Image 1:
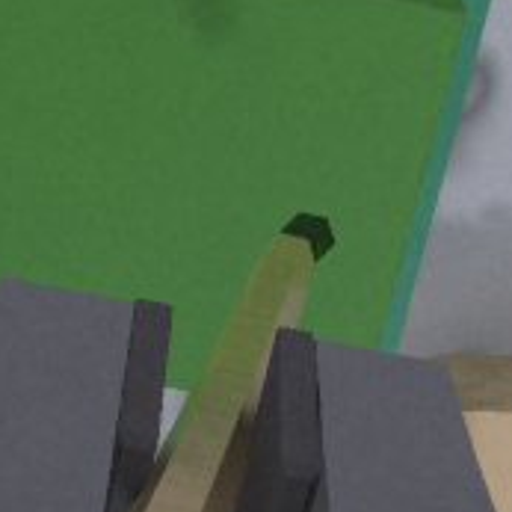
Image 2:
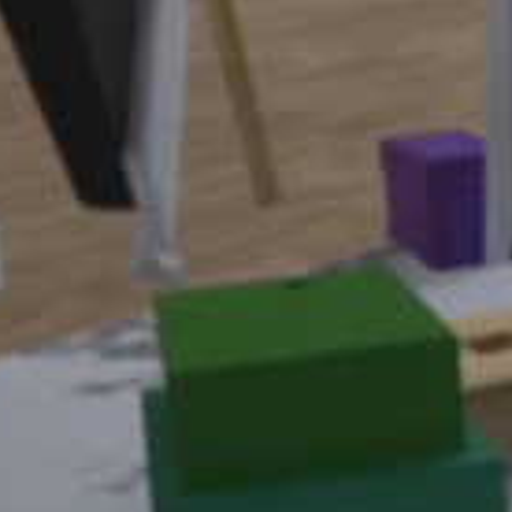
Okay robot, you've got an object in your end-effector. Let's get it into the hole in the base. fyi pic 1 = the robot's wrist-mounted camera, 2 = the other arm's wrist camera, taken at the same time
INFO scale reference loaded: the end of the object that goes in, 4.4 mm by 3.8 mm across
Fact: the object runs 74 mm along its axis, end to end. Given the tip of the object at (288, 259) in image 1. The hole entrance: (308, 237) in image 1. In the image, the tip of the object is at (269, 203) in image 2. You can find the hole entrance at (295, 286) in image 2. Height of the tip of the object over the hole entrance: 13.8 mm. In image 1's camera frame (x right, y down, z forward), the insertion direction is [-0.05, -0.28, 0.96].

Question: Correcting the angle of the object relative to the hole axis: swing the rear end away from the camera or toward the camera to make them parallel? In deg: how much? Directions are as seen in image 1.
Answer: away, 10°

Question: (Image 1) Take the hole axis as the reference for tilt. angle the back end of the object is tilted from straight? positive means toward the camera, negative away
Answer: +10°

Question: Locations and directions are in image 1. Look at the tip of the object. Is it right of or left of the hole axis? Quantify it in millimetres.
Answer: left, 1.5 mm

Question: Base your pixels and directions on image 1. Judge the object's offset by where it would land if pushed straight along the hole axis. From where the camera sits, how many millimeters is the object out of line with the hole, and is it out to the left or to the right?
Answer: 1.5 mm, to the left

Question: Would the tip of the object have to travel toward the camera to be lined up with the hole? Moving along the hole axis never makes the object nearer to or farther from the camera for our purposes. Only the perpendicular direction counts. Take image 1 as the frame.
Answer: no

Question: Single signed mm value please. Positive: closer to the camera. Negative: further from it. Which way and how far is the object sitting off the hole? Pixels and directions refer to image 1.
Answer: 3.2

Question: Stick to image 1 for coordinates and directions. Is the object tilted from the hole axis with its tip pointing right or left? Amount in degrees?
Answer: right, 4°
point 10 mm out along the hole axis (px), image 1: (307, 280)
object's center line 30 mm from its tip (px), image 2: (218, 5)
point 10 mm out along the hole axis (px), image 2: (288, 223)
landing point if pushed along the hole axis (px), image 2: (279, 291)
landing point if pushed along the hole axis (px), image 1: (290, 201)

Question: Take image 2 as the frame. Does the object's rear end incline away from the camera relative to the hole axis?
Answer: no

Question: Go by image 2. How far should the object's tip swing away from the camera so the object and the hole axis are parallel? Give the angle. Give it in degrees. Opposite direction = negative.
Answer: -7
